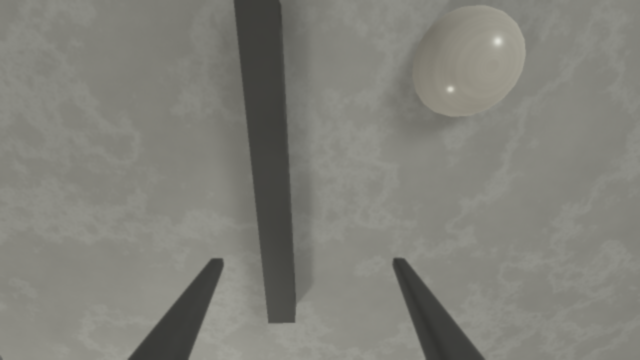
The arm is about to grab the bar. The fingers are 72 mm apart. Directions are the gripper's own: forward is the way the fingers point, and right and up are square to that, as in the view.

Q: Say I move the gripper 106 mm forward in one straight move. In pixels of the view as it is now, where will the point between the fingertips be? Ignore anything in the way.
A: (309, 171)

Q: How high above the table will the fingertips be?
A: 10 mm

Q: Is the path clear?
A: No.
